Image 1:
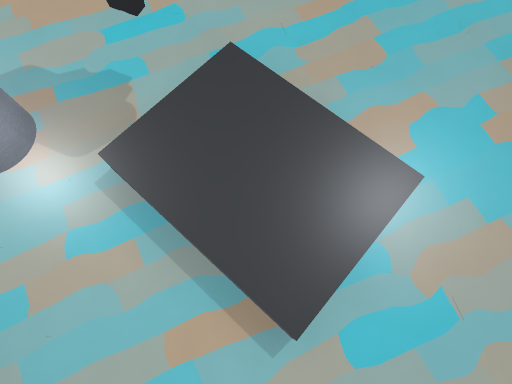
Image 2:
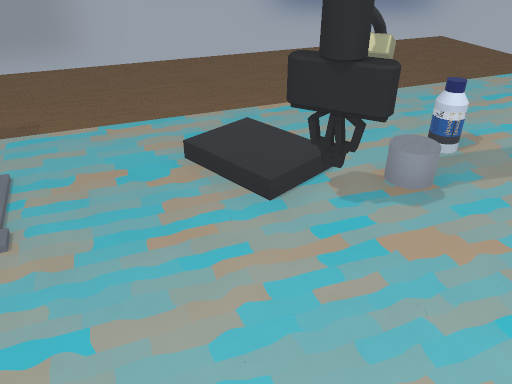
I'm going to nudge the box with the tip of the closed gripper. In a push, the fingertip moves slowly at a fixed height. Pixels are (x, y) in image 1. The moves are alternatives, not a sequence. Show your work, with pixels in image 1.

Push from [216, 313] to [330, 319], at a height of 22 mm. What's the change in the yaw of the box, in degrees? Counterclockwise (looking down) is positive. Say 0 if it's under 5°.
Center of mass: [257, 173]
Looking along the push, its line passes 96 mm right of the center of mass.
Pushing on the right turns it counterclockwise.
Answer: 13

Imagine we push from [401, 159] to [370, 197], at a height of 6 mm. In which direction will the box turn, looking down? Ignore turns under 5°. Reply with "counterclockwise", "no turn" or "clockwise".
Center of mass: [257, 173]
Looking along the push, its line passes 71 mm left of the center of mass.
Pushing on the left turns it clockwise.
Answer: clockwise

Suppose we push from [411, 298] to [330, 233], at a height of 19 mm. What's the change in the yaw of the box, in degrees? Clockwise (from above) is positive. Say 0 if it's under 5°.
Center of mass: [257, 173]
Looking along the push, its line passes 2 mm left of the center of mass.
That leaves almost no lever to turn it.
Answer: 0
